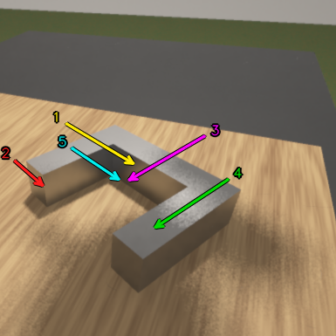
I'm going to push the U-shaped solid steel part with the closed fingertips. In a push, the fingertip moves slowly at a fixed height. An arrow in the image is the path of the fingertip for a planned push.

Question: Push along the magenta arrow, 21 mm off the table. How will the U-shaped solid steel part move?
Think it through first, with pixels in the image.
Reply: The push goes from (204, 136) to (129, 179).
In the image, it goes mostly left.
The center of mass is at (133, 186). Projected to the push's height, it's at (134, 177).
The push's line passes through the center of mass.
Pushing left, through the center of mass, slides it with almost no turn.
Answer: It slides along with almost no turn.
